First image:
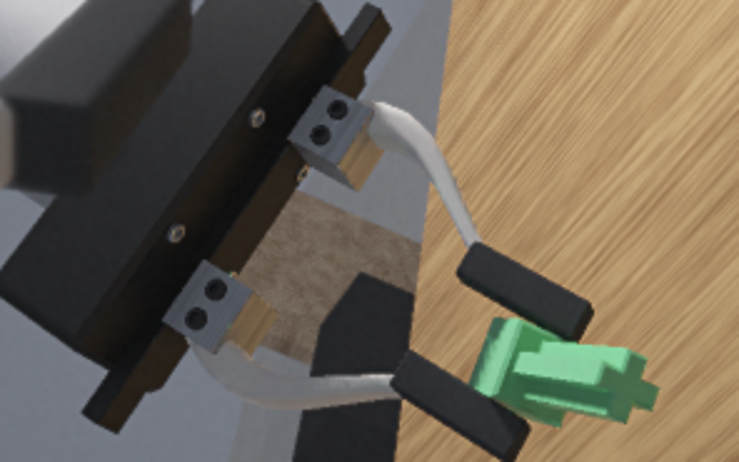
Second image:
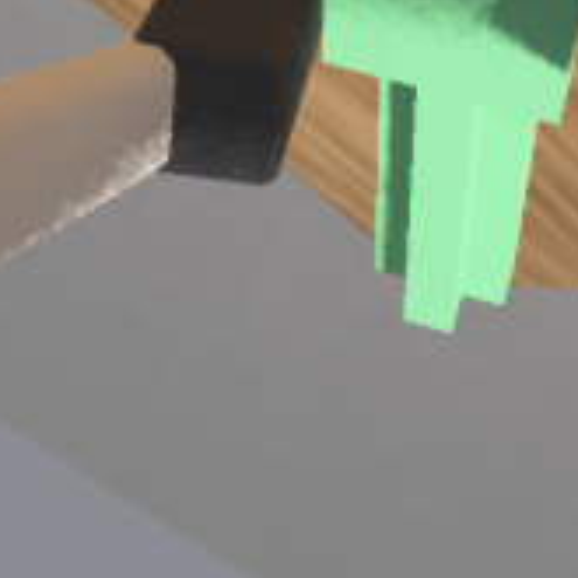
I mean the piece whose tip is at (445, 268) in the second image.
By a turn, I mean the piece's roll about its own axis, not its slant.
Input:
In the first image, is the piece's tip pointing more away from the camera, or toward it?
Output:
toward
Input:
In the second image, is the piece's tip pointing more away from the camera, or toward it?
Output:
away
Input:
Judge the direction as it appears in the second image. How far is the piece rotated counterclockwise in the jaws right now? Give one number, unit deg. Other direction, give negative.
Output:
-9.3
